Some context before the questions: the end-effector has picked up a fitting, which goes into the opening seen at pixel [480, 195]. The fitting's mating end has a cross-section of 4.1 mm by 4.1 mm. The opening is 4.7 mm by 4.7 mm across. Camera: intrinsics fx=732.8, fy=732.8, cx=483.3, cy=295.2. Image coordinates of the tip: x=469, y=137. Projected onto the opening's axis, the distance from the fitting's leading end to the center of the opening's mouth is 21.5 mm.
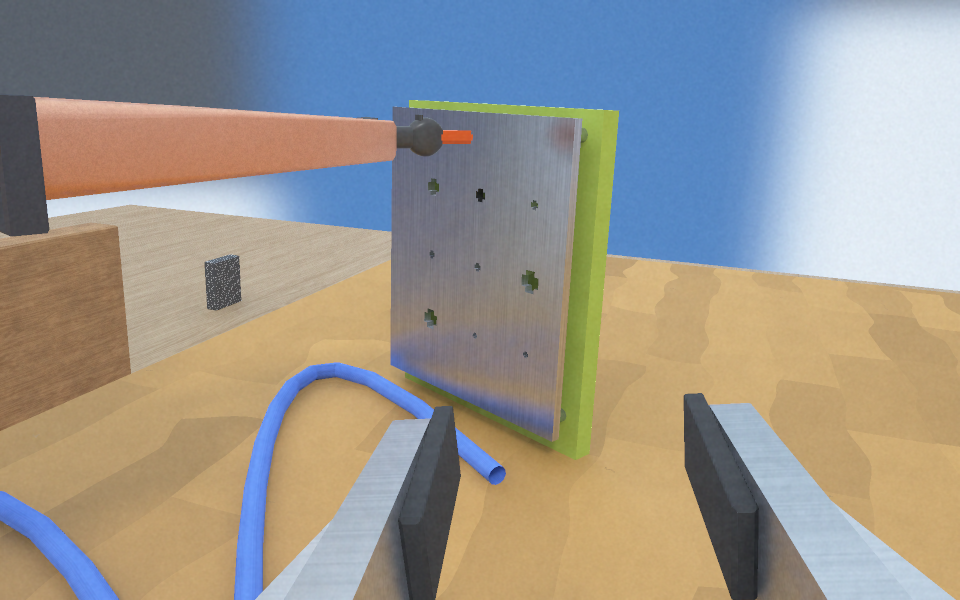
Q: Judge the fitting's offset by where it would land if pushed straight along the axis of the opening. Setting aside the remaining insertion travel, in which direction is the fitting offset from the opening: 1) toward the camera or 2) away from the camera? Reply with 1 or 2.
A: 1
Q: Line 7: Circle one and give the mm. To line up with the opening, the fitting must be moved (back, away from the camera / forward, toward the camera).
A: Back, away from the camera, 19.4 mm
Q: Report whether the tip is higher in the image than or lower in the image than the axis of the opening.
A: Higher
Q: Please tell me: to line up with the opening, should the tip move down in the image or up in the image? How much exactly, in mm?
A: 19.7 mm down
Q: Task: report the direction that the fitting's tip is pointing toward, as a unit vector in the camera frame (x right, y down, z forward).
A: [0.86, -0.11, 0.49]
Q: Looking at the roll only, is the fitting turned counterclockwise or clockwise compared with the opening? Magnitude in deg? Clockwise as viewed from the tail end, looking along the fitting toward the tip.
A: Unclear from this view: somewhere between 12° clockwise and 19° counterclockwise. I'd look again from closer, or from another side.
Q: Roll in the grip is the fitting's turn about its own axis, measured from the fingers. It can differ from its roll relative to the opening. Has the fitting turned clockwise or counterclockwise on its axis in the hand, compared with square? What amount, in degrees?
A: Unclear from this view: somewhere between 22° clockwise and 9° counterclockwise. I'd look again from closer, or from another side.
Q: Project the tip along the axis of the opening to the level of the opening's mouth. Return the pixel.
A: x=516, y=136
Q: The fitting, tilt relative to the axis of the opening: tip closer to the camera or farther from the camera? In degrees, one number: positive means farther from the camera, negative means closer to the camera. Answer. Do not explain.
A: -13
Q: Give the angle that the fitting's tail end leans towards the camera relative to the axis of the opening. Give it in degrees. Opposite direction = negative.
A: -13
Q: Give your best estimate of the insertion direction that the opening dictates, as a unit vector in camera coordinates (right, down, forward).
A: [0.73, -0.15, 0.67]
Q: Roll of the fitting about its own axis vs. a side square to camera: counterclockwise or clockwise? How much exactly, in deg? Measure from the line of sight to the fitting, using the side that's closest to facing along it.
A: Unclear from this view: probably between 15° clockwise and 15° counterclockwise. A closer look or another angle would help.
